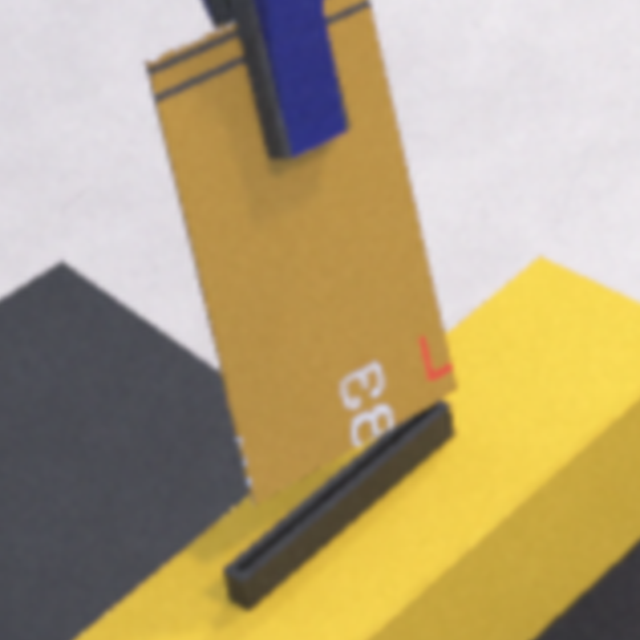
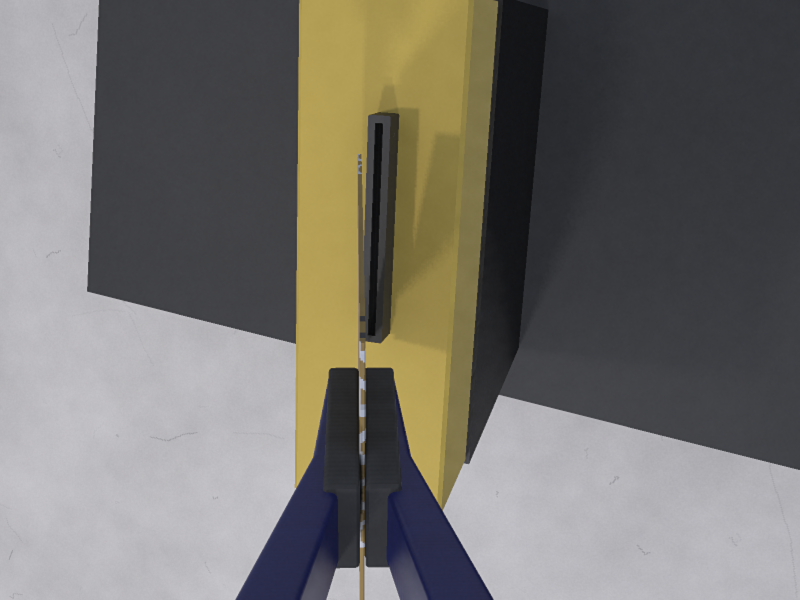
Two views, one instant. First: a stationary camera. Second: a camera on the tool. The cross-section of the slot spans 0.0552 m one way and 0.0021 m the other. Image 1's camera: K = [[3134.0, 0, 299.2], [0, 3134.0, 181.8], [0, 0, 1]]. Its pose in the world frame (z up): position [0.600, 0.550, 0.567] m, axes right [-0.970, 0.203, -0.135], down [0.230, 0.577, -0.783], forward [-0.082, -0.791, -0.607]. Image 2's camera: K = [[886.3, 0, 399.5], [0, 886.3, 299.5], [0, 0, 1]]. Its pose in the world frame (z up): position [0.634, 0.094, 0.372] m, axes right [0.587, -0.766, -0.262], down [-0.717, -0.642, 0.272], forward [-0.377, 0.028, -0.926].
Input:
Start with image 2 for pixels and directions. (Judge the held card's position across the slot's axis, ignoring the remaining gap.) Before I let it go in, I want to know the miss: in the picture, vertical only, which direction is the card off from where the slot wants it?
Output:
Down

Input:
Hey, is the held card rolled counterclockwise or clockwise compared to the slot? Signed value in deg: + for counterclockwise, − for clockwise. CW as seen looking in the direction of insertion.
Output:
0

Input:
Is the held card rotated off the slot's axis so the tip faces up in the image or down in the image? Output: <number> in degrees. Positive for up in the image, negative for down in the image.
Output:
12

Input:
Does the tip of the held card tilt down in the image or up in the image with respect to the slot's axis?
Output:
up

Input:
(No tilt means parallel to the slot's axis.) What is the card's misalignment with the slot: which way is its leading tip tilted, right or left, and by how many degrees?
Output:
Left, 17 degrees

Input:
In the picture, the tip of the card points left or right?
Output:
left

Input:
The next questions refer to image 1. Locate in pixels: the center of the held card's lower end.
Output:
[358, 445]

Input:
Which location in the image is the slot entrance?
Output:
[339, 485]

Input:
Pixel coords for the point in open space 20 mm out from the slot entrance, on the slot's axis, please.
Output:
[325, 407]

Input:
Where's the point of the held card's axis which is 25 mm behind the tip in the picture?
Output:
[329, 323]

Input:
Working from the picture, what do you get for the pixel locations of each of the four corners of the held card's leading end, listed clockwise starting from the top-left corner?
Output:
[258, 501], [450, 392], [453, 392], [262, 502]

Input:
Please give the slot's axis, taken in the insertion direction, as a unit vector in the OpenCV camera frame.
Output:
[0.13, 0.78, 0.61]

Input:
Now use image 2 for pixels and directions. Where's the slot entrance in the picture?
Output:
[375, 233]

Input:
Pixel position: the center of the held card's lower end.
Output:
[359, 258]

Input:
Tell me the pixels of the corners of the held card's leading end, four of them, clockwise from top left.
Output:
[357, 159], [361, 159], [361, 346], [357, 346]

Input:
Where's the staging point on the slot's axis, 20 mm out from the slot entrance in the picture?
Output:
[350, 250]

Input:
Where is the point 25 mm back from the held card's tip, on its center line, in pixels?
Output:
[360, 305]

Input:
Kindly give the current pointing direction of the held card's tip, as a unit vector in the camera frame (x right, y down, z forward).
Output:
[-0.05, -0.47, 0.88]

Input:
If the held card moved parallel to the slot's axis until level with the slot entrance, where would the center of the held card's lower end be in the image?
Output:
[368, 251]

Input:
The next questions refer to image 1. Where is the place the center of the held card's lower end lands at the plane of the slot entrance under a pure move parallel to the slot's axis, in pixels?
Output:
[363, 473]

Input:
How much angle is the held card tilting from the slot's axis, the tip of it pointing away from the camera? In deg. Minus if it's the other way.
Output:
-21

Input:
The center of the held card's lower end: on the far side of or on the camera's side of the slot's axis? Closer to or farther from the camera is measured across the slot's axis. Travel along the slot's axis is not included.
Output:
far side
